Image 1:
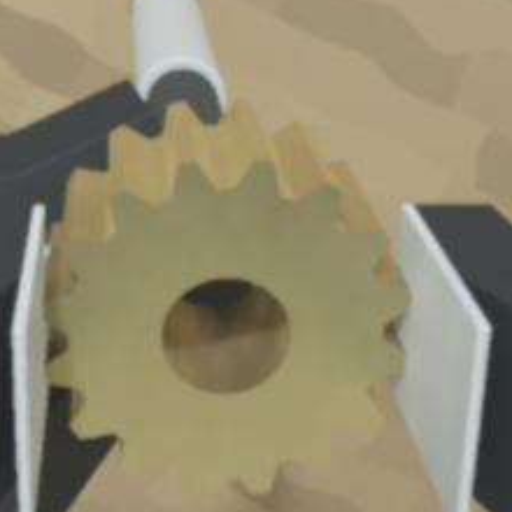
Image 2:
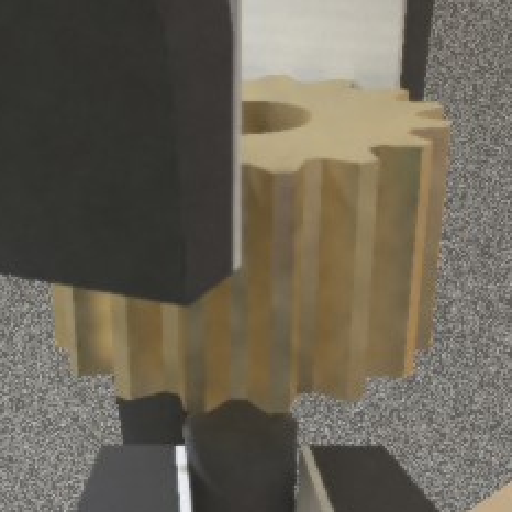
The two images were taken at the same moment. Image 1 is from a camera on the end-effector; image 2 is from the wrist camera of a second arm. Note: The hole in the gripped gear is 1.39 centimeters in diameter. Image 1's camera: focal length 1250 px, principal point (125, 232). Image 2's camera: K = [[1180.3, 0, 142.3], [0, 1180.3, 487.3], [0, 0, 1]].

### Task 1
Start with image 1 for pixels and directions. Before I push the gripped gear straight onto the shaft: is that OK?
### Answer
Yes. It's lined up and straight, so slide it straight on.
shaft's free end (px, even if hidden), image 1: (205, 228)
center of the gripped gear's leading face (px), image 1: (211, 255)
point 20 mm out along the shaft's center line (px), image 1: (216, 290)
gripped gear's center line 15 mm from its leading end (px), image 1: (220, 307)
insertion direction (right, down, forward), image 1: [-0.01, -0.37, 0.93]
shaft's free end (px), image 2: (240, 412)
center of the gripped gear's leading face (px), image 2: (240, 330)
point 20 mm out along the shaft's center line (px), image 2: (242, 239)
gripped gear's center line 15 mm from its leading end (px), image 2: (241, 193)
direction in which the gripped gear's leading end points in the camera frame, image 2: [0.03, 0.86, 0.51]
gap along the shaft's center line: 10 mm
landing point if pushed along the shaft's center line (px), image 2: (239, 411)
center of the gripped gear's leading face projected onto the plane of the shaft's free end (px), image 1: (205, 227)
